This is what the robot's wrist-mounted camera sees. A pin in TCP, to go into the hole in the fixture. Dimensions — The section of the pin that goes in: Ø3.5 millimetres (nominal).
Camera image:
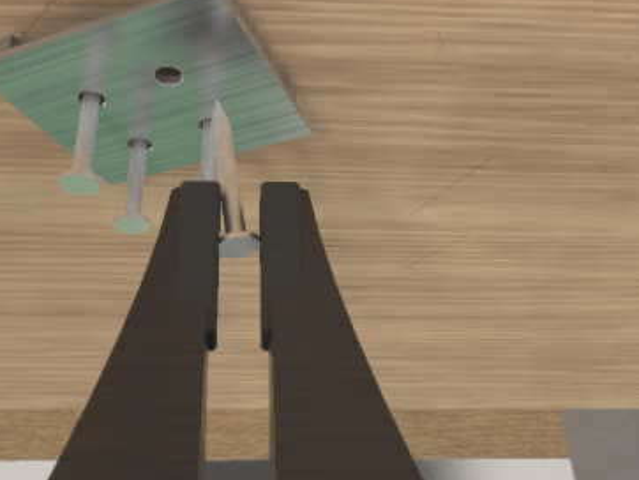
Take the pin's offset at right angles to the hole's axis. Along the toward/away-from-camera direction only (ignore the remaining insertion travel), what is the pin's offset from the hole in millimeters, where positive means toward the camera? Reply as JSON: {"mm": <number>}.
{"mm": 4.4}

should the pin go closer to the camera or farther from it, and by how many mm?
farther from the camera, 4.4 mm

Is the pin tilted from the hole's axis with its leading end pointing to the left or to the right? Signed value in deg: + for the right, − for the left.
-8

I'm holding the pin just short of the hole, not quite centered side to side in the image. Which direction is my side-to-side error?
Rightward.

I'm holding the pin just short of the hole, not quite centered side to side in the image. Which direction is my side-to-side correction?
Leftward.
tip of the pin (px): (216, 100)
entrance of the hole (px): (168, 76)
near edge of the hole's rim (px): (168, 67)
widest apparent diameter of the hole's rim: 27 px
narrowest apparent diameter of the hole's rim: 17 px
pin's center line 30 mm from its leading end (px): (237, 245)
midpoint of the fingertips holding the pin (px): (240, 194)
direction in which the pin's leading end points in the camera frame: [-0.16, -0.85, 0.50]
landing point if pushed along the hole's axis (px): (218, 65)
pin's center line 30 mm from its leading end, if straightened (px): (211, 246)
